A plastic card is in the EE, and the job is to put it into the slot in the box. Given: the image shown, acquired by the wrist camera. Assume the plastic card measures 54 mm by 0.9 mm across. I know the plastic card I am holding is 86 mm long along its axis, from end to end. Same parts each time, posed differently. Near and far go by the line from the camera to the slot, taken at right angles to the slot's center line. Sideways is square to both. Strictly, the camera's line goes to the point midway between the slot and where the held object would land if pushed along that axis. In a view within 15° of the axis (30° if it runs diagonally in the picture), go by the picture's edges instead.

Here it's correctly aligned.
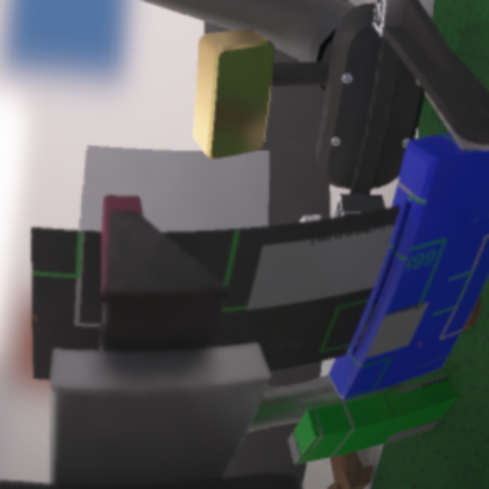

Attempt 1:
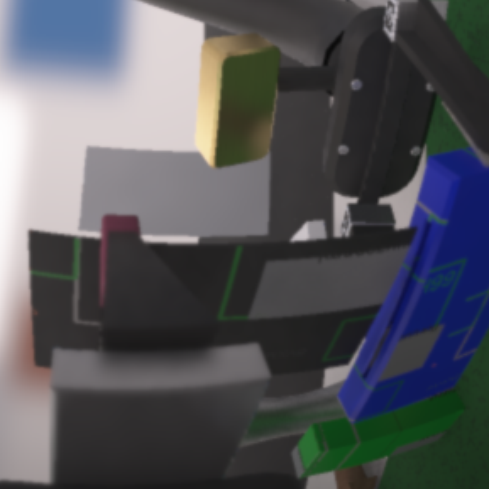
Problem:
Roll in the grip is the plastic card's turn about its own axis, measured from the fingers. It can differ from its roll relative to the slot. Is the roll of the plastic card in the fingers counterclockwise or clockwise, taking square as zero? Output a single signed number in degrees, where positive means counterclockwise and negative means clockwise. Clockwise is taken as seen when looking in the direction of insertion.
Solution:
-6
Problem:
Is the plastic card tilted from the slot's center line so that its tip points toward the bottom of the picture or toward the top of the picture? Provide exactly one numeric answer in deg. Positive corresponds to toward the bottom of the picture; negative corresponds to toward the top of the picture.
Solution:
4
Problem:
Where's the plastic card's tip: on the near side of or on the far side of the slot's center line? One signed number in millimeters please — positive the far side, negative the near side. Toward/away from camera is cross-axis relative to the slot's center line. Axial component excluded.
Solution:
2.1
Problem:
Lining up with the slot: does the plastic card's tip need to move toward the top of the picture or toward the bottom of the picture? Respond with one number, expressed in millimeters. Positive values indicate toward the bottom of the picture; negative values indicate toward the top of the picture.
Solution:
2.3
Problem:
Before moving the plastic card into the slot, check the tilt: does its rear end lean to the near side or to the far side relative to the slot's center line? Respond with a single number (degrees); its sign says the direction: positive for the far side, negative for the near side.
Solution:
4
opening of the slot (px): (395, 310)

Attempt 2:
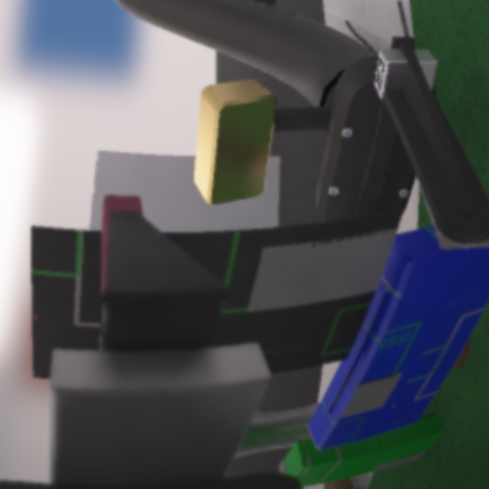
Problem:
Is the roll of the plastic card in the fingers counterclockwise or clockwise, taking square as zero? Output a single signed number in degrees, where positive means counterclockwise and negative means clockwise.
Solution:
0
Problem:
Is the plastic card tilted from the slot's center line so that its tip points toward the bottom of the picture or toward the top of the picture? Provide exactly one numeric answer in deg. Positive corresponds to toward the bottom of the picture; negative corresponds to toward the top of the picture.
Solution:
0
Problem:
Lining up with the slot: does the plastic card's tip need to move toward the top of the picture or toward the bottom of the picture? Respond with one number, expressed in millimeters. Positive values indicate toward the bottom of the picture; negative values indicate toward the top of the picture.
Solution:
18.6
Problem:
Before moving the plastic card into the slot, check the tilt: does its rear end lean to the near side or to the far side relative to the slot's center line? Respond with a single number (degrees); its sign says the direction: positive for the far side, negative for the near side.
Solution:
0
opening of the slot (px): (355, 360)

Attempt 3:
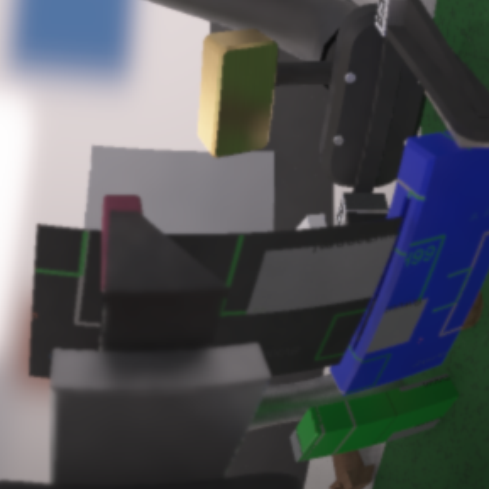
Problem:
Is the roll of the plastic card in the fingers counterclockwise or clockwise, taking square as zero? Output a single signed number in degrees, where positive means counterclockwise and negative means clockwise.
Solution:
0
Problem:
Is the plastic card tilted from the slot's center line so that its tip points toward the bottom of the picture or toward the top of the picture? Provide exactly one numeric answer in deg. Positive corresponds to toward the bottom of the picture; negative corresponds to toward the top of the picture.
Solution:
2
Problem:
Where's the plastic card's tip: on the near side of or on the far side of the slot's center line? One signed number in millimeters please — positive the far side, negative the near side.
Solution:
-0.1
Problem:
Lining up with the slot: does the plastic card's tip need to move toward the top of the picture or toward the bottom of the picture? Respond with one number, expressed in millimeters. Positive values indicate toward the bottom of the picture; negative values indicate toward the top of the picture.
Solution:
-3.9
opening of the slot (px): (379, 283)

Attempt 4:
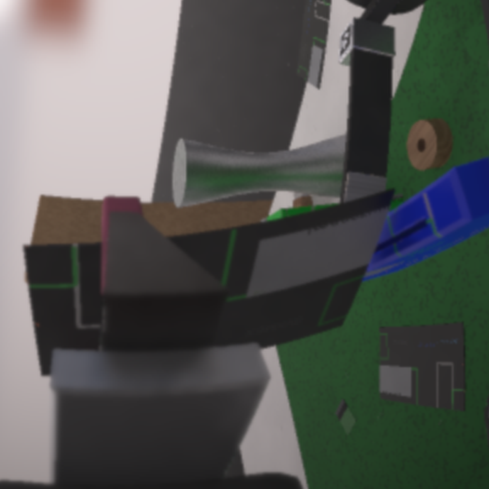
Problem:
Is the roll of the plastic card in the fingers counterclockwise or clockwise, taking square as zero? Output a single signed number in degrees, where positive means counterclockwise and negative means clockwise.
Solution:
-7
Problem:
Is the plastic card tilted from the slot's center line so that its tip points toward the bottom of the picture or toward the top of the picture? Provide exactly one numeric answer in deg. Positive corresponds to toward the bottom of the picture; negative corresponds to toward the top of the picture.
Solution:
-4
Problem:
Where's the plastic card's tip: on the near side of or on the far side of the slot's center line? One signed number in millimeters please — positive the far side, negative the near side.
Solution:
-0.3
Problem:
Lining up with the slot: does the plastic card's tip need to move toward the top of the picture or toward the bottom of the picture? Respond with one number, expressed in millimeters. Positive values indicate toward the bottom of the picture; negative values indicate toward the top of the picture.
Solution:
-3.7
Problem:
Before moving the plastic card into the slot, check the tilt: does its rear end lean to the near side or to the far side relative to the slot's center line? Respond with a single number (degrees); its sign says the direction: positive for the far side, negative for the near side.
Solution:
-1
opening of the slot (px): (368, 252)
